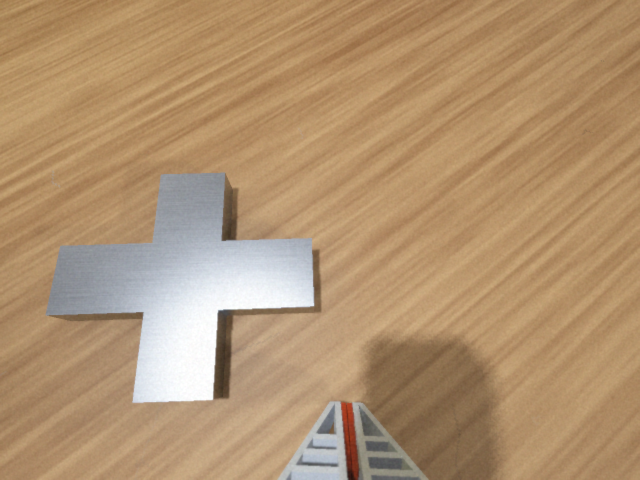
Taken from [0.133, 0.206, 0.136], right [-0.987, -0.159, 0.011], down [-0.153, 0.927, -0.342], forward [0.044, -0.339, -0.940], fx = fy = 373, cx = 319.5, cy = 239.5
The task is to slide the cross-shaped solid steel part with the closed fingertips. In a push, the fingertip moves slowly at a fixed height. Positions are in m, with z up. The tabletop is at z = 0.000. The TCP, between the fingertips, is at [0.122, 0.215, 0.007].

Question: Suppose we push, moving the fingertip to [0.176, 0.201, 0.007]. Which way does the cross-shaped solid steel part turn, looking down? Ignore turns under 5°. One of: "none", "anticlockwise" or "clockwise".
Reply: clockwise

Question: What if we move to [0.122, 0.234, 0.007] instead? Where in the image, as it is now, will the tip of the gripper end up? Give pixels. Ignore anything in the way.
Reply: [337, 479]

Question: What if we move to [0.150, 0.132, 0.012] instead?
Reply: [301, 164]

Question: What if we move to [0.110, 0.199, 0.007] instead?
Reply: [388, 365]
